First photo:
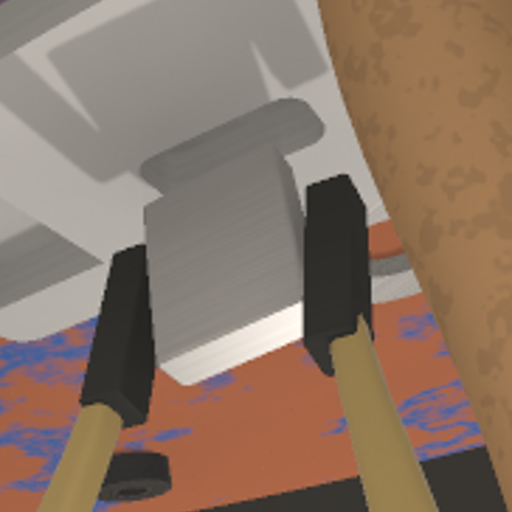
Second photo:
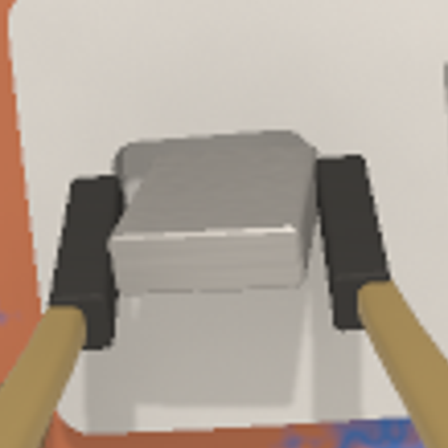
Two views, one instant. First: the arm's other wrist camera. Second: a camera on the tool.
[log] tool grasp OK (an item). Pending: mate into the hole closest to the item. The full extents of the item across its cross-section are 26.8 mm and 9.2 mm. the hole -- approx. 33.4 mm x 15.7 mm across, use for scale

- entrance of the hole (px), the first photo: (231, 151)
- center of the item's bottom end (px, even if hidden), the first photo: (216, 187)
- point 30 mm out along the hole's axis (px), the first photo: (260, 301)
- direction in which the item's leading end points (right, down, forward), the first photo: [-0.14, -0.78, 0.61]
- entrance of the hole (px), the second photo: (212, 182)
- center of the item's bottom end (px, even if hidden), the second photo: (238, 175)
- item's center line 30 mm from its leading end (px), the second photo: (209, 250)
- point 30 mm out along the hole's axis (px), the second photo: (192, 217)
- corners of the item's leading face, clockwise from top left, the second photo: (157, 156), (315, 146), (319, 193), (163, 202)
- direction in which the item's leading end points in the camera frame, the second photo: [0.17, -0.35, 0.92]
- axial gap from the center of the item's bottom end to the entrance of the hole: 4.9 mm
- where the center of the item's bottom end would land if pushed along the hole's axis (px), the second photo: (240, 170)
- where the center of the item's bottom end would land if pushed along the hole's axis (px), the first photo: (212, 165)

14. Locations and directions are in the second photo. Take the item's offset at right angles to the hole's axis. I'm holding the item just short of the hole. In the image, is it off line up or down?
up

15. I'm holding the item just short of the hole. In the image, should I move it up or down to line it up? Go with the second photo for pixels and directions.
down

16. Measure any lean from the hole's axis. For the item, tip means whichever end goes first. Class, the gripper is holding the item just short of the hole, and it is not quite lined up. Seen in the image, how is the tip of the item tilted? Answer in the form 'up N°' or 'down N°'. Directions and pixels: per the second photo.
up 11.2°

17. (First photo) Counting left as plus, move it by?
-3.8 mm

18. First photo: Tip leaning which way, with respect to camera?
Away from the camera.

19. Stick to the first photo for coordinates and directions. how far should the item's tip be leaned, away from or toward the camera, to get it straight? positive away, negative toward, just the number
-11.6°
